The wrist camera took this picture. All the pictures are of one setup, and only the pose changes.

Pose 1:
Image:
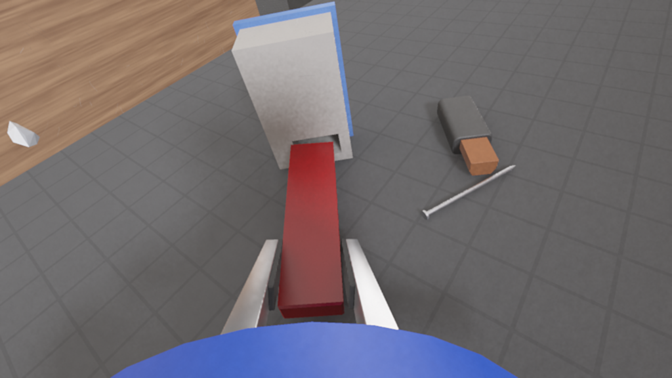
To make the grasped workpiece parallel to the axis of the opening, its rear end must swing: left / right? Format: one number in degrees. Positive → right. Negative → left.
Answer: 1

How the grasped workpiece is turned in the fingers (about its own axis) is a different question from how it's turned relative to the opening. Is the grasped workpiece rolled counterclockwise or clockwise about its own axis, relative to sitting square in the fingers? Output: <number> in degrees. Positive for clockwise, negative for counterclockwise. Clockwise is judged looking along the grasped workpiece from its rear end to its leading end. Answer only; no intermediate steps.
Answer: -7

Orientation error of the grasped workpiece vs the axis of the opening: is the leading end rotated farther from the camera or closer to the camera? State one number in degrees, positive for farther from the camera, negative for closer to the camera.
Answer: 0

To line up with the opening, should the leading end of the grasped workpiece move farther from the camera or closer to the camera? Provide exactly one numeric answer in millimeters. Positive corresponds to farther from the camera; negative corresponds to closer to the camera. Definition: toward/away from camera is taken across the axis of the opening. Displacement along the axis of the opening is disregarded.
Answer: -1

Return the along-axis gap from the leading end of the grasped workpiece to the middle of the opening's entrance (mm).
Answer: 1 mm

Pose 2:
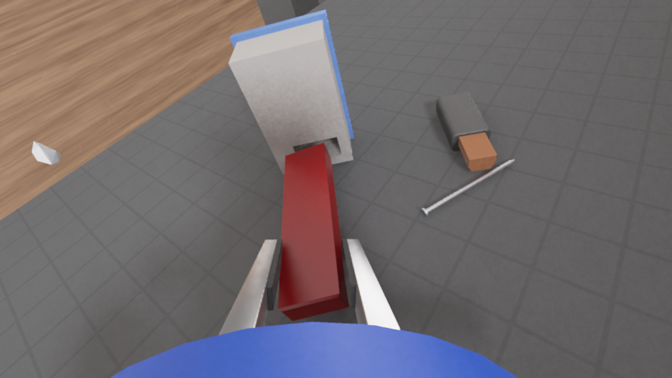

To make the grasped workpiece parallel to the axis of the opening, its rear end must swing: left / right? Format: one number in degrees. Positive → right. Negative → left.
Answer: -2

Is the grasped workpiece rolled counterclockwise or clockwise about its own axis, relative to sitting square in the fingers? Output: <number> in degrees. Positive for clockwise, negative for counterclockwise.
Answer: -23

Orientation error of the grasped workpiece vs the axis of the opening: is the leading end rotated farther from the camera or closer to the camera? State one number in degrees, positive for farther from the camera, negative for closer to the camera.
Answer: 2

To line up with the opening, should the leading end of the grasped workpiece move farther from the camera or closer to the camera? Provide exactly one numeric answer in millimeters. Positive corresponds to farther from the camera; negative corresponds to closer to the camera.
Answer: -1

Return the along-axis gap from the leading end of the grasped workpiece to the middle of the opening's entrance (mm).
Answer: 3 mm

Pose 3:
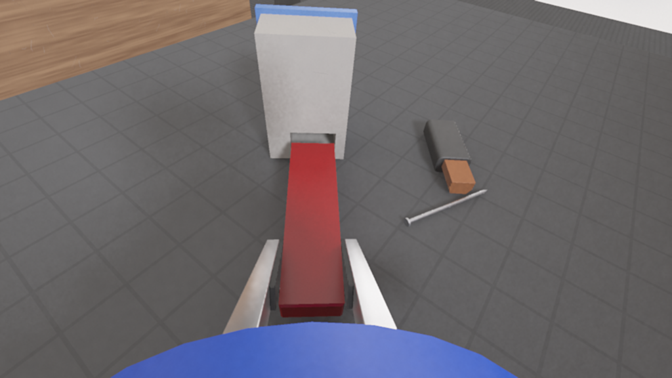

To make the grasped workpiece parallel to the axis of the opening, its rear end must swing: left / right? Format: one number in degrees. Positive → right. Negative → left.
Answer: 0

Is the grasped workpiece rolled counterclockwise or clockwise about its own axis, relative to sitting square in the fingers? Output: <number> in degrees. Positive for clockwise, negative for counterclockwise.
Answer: 0

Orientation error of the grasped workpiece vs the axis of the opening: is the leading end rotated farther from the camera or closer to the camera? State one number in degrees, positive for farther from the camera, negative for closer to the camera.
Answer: 0

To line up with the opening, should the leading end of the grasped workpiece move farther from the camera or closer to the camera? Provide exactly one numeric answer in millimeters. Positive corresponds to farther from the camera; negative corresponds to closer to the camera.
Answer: 0

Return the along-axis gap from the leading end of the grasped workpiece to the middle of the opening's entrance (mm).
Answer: 6 mm

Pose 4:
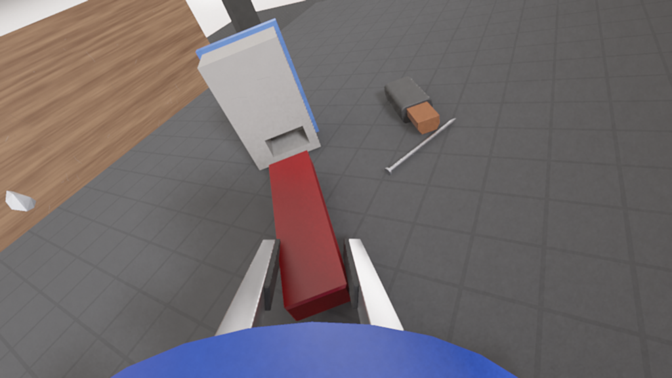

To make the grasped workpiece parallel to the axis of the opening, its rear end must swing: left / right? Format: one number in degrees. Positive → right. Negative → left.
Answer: 0

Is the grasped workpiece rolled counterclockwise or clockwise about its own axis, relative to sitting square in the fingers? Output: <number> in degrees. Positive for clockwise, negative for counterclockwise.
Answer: -20

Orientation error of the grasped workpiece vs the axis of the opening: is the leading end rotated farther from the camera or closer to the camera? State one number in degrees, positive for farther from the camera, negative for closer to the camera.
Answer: 0

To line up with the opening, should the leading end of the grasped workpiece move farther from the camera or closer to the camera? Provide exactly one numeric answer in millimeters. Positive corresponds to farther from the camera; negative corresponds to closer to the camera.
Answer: 0

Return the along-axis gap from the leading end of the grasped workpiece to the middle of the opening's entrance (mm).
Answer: 24 mm

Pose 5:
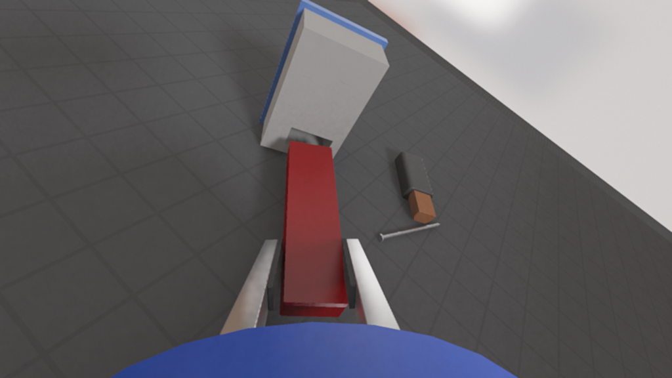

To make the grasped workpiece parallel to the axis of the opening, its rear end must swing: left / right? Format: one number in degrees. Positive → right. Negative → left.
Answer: -1

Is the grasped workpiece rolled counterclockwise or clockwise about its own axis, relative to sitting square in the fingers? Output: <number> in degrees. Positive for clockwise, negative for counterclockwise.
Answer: 12

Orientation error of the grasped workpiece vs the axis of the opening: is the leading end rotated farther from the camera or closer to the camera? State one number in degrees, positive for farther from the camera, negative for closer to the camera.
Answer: 1

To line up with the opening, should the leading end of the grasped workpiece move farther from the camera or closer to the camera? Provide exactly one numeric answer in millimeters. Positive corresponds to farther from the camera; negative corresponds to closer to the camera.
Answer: 2

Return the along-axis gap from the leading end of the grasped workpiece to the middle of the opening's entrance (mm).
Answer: 9 mm

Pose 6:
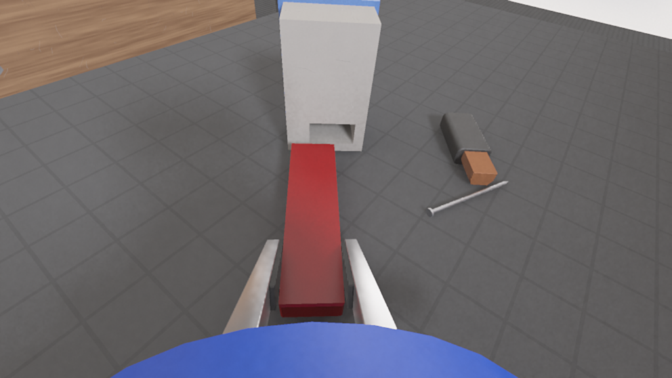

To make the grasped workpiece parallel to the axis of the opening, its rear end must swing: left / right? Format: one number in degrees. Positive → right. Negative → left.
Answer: 0

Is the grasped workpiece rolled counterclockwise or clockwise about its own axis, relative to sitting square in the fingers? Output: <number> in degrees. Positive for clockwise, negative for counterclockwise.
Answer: 0

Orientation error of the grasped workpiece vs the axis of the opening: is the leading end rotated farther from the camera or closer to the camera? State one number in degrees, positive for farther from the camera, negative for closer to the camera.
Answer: -1

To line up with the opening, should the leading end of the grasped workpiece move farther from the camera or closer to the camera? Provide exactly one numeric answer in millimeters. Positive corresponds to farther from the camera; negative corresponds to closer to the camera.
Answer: -5

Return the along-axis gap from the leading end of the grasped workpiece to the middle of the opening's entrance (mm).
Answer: 8 mm

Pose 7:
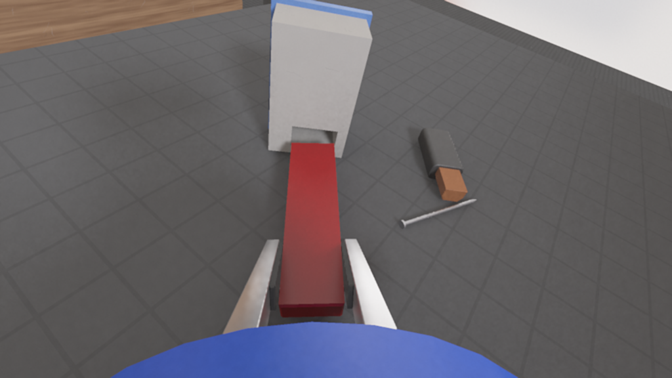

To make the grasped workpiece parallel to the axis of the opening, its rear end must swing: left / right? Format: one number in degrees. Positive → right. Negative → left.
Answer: 0

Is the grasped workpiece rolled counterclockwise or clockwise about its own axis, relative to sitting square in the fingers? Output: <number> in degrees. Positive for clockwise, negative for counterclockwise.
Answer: 0

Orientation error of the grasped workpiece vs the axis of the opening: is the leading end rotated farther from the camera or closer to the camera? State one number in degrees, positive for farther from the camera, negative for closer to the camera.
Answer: 0

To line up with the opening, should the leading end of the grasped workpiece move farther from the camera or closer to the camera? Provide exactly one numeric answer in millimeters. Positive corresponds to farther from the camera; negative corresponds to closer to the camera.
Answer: -2

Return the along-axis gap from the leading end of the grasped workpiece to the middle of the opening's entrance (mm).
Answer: 8 mm

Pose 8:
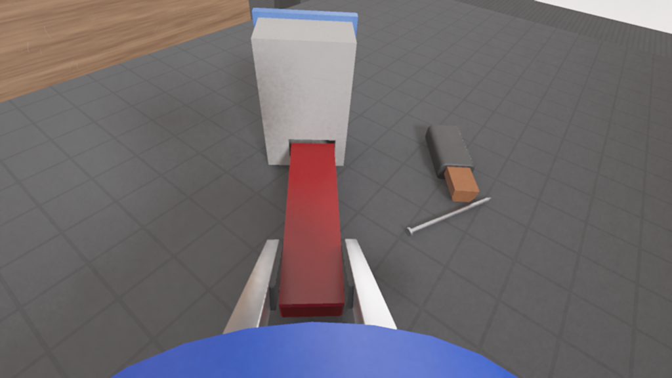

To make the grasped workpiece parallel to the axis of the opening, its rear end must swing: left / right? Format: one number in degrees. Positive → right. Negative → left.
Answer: 0

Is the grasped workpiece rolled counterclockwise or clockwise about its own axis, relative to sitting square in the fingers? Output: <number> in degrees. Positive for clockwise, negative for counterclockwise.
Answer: 0

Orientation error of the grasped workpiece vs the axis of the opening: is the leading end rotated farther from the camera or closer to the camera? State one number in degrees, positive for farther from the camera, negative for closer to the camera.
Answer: 0

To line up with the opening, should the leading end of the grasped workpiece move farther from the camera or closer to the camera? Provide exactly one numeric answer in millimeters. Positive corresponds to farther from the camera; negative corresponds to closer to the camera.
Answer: -1

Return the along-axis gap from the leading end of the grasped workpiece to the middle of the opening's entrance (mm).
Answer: 0 mm
